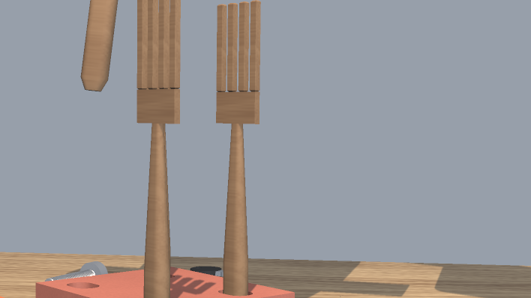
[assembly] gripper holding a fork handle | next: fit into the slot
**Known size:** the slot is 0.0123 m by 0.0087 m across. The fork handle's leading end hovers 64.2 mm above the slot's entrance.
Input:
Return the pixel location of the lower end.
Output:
[92, 90]
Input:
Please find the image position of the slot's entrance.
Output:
[83, 285]
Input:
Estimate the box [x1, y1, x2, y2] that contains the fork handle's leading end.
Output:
[84, 89, 101, 91]
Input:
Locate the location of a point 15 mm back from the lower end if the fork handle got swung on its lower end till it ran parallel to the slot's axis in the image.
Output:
[92, 44]
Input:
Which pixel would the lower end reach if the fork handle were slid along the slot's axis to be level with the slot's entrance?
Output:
[92, 283]
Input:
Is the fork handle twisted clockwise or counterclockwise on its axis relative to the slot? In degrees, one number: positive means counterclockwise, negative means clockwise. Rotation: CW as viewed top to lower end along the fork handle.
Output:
34
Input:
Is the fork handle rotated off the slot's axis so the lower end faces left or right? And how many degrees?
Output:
7° left
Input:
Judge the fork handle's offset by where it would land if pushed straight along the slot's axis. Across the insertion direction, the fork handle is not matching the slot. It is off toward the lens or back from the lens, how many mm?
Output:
Back from the lens, 3.2 mm.
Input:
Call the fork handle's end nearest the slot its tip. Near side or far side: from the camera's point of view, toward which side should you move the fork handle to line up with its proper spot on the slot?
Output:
Near side
